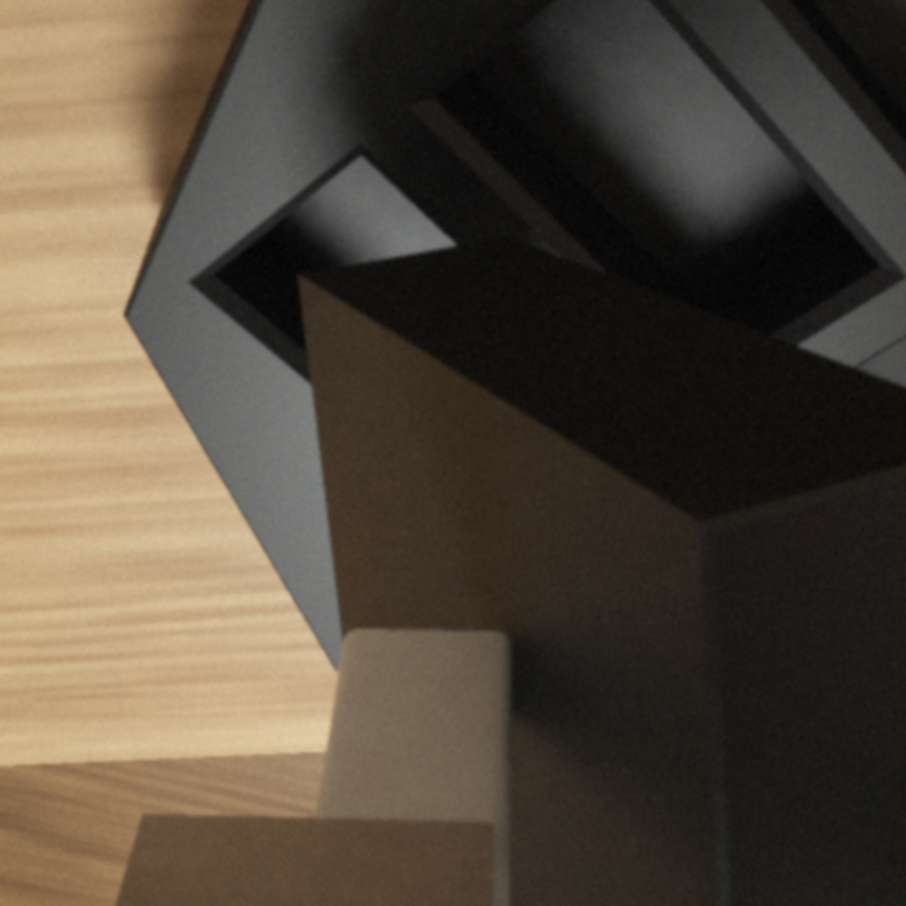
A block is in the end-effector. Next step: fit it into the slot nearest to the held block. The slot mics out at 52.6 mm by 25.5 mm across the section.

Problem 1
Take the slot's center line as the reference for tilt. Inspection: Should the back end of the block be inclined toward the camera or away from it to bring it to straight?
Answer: The back end should be inclined 24° away from the camera.
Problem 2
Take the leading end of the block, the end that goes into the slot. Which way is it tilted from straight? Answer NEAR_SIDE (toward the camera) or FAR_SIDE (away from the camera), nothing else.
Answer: FAR_SIDE
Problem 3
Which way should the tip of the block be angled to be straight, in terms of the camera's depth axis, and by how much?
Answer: Toward the camera, 24°
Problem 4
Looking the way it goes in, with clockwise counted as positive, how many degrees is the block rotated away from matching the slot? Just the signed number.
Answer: +41
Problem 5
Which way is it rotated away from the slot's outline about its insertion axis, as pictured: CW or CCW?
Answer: CW
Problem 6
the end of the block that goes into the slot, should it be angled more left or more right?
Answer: right
